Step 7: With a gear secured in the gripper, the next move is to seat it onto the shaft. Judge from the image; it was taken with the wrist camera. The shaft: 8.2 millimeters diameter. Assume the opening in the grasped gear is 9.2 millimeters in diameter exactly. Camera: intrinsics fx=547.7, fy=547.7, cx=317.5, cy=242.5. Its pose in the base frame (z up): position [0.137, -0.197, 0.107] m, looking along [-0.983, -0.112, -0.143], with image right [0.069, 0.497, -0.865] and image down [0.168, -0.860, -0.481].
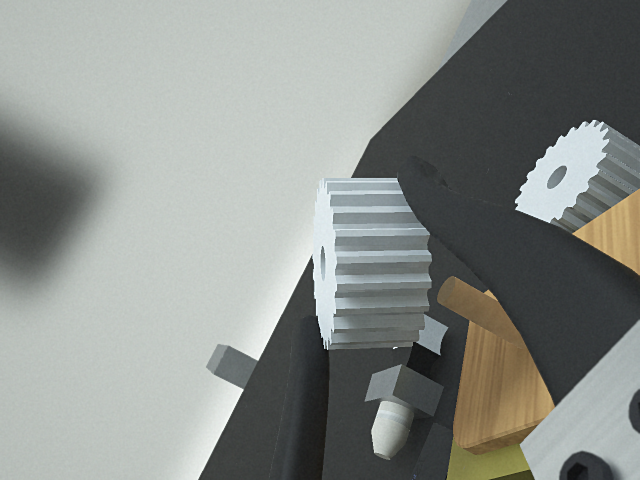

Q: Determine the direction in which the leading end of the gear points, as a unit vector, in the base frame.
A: [-0.06, 0.49, -0.87]
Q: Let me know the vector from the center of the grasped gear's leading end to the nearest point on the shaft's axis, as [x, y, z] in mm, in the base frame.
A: [1.0, -0.8, 0.0]
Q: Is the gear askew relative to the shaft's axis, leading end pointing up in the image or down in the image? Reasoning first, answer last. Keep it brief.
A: Leading end at (403, 261)
20 mm back along its center line: (328, 263)
If it were straight, that would be at (338, 224)
The difference has a component of 38.6 px down in the image
At about 3.89 px/mm, that's 38.6 / 3.89 = 9.9 mm
Its back end leans asin(9.9 / 20) = 30° that way, so its leading end points up in the image
Answer: up
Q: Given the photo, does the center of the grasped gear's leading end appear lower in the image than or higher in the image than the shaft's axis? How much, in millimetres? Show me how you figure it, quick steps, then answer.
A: Leading end at (403, 261), shaft at (446, 289)
Gap along the axis ≈ 13.5 mm
Pushed straight on, it lands at (446, 286)
Its miss has a component of 3.3 px up in the image
Scale that way ≈ 3.78 px/mm
Offset = 3.3 / 3.78 = 0.9 mm
Answer: higher, 0.9 mm
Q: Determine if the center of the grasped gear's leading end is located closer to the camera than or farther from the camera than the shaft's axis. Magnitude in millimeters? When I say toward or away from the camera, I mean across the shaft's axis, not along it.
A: farther, 1.0 mm
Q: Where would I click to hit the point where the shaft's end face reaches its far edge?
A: (441, 286)
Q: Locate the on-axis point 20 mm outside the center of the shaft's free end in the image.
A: (381, 253)
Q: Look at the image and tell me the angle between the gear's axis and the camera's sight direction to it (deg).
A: 74°
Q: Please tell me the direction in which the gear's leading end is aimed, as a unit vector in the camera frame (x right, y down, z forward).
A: [0.99, -0.02, 0.13]
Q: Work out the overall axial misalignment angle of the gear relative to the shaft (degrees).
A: 30°
